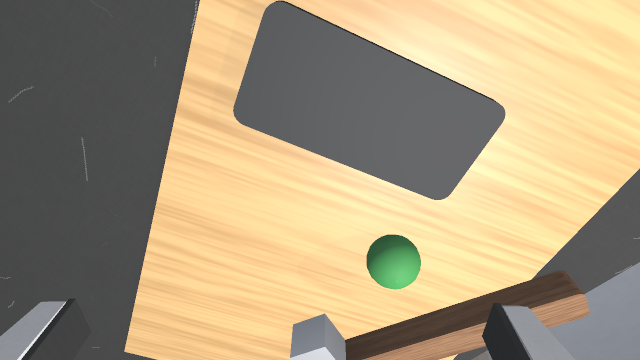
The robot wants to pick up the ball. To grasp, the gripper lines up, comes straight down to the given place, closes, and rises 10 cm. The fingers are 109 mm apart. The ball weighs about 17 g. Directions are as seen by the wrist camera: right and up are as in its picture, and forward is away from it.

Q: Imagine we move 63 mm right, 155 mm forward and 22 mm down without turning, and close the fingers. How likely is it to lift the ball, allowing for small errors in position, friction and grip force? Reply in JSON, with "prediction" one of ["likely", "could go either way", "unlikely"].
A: {"prediction": "likely"}
